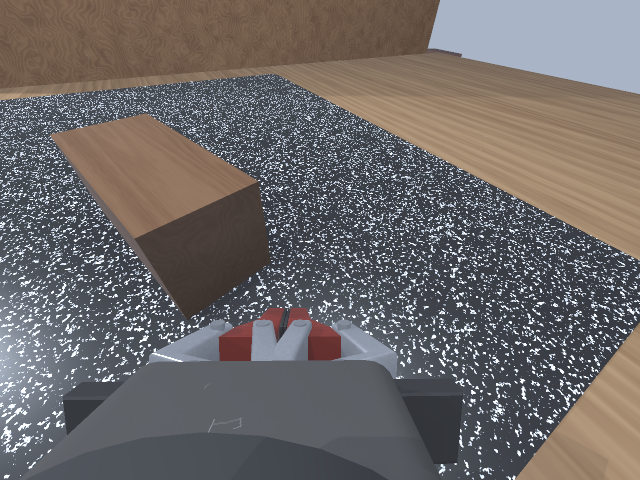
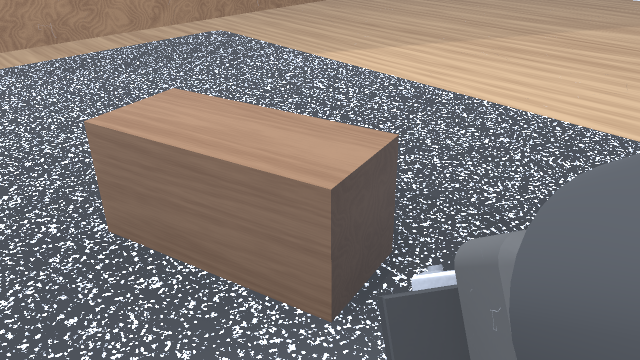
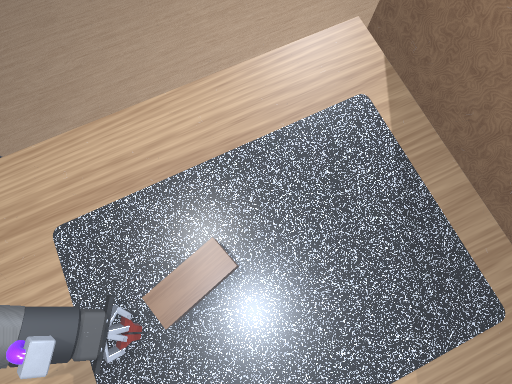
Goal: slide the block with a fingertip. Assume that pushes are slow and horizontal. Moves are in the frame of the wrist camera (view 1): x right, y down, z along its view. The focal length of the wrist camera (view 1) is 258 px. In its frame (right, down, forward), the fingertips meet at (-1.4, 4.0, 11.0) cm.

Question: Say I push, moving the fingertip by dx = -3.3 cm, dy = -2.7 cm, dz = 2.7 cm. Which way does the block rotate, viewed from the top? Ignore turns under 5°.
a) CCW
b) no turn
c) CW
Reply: b

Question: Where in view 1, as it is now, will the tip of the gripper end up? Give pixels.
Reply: (231, 264)

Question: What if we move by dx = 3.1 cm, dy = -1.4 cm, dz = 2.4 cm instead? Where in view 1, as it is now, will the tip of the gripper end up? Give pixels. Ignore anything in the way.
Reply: (352, 289)

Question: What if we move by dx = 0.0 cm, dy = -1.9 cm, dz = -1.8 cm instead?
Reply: (281, 298)
